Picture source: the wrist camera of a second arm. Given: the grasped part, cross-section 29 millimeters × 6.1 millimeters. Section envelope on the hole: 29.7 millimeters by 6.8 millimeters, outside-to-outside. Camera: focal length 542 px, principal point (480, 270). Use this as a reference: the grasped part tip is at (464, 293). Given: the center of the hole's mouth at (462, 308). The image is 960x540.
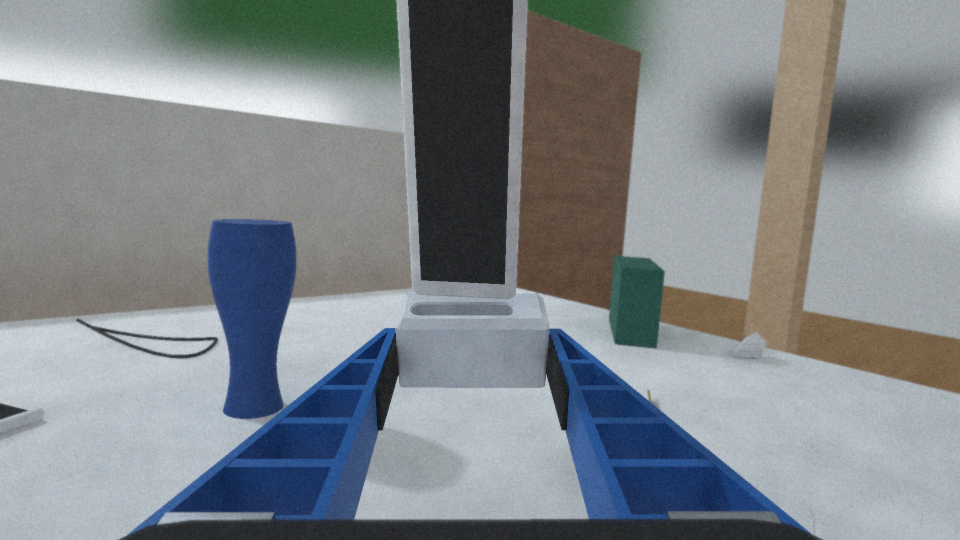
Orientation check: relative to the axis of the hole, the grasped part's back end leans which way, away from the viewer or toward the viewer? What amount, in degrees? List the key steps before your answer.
Tip at (464, 293)
50 mm back along its center line: (462, 109)
If it were straight, that would be at (463, 109)
The difference has a component of 0.1 px away from the viewer
At about 0.71 px/mm, that's 0.1 / 0.71 = 0.1 mm
Its back end leans asin(0.1 / 50) = 0° that way
=> 0 degrees

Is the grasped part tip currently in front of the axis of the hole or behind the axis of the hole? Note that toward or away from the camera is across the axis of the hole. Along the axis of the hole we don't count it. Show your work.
Tip at (464, 293), hole at (462, 308)
Gap along the axis ≈ 7.7 mm
Pushed straight in, it lands at (464, 316)
Its miss has a component of 8.3 px toward the viewer
Scale that way ≈ 1.75 px/mm
Offset = 8.3 / 1.75 = 4.7 mm
=> In front

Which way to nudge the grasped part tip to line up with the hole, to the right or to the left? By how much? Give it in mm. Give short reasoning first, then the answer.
Tip at (464, 293), hole at (462, 308)
Gap along the axis ≈ 7.7 mm
Pushed straight in, it lands at (464, 316)
Its miss has a component of 1.3 px to the right
Scale that way ≈ 3.45 px/mm
Offset = 1.3 / 3.45 = 0.4 mm
=> Left, 0.4 mm

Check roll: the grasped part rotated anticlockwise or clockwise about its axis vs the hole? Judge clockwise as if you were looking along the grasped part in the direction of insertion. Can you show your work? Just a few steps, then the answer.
Across its tip, its midline runs from (416, 290) to (512, 295)
Matched to the hole, that would run from (415, 293) to (512, 293)
So it's rolled about 6° clockwise
=> Clockwise
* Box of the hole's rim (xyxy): [411, 302, 514, 314]
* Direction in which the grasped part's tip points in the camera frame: [-0.01, 0.90, 0.43]
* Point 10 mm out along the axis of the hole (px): (462, 278)
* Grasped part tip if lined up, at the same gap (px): (462, 285)
